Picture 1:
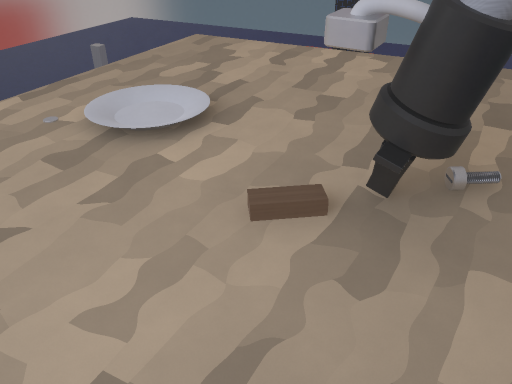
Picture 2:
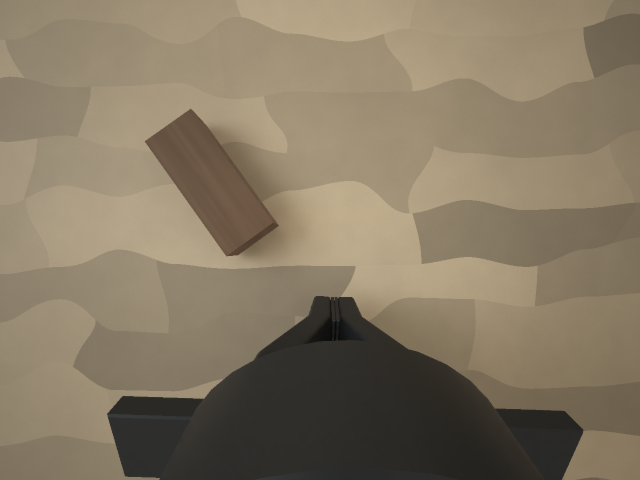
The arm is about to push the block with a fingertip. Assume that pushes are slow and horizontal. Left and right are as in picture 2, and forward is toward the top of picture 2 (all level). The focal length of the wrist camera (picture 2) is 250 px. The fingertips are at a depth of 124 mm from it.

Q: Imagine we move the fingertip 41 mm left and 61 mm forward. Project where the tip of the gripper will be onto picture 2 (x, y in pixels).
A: (251, 194)

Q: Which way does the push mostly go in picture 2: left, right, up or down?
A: up

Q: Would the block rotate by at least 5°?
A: Yes

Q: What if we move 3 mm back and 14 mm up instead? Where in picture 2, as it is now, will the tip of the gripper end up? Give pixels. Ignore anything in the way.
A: (334, 333)

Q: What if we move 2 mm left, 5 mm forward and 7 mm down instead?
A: (329, 304)

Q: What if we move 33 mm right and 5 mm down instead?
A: (396, 314)

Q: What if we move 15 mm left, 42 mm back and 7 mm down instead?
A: (304, 394)
